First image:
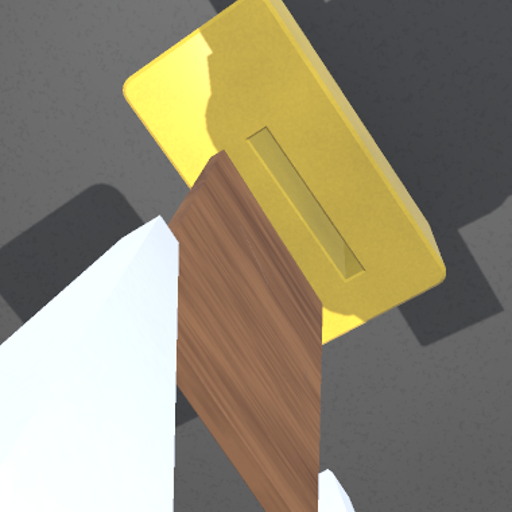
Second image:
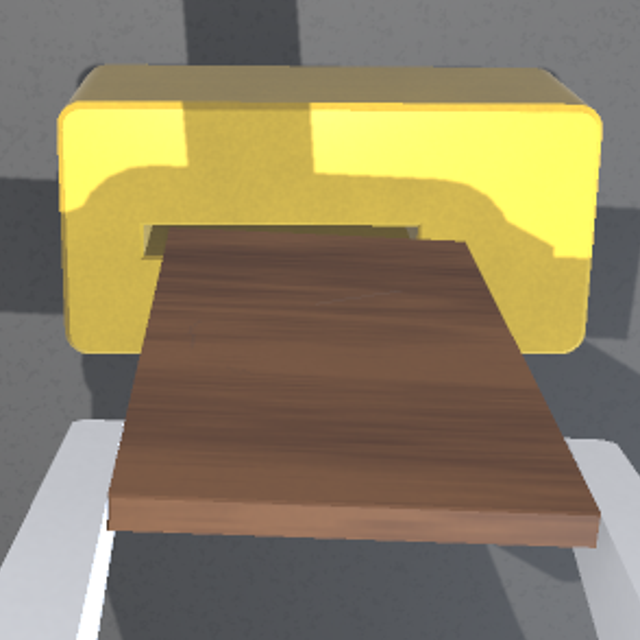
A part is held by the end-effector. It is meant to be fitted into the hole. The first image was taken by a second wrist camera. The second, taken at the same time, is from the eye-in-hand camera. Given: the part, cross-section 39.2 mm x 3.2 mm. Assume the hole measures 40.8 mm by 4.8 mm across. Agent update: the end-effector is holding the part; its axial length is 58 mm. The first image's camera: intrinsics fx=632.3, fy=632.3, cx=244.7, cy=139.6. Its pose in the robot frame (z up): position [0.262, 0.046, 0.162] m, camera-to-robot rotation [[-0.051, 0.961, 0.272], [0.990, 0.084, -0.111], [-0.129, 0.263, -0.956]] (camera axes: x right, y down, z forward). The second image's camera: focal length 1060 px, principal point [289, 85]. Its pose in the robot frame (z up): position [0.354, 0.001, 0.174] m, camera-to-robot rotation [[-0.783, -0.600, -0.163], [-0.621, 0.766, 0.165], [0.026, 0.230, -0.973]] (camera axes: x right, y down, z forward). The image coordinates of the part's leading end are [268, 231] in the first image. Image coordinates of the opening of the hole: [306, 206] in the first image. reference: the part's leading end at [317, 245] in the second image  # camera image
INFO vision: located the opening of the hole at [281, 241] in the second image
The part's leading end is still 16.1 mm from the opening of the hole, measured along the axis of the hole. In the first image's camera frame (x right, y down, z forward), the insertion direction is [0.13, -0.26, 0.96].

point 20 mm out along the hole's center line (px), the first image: [303, 243]
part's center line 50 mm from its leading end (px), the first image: [231, 385]
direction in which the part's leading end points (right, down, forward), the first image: [0.13, -0.26, 0.96]
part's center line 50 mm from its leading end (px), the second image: [347, 462]
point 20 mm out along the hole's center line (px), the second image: [283, 299]
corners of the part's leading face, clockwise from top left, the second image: [169, 226], [465, 240], [462, 263], [169, 249]
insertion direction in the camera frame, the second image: [-0.03, -0.23, 0.97]
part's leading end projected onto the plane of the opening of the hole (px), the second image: [311, 204]
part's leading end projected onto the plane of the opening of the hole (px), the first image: [274, 203]

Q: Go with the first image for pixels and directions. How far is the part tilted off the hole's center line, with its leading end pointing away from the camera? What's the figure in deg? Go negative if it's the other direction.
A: 0

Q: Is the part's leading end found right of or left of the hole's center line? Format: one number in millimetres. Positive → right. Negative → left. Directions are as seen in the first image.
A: -7.4

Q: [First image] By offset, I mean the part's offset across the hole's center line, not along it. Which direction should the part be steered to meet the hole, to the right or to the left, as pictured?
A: It should be steered to the right.

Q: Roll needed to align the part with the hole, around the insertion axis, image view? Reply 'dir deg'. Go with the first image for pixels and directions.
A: ccw 3

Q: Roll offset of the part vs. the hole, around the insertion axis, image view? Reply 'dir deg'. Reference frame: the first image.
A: cw 3
